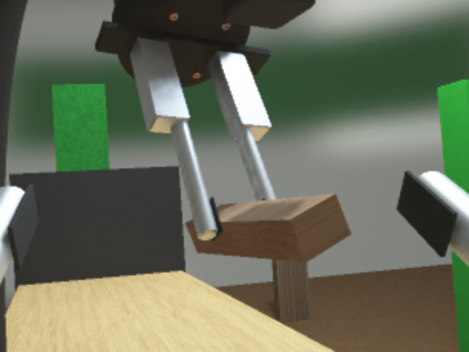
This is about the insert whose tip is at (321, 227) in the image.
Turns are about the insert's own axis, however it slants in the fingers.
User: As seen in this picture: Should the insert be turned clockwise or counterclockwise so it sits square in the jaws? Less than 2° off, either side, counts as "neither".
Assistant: clockwise
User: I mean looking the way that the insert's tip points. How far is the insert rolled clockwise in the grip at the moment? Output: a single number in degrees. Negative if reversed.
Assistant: 25
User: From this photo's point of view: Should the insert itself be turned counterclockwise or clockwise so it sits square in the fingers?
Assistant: clockwise
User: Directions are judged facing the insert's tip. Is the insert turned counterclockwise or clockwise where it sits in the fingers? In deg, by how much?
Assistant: 25° counterclockwise
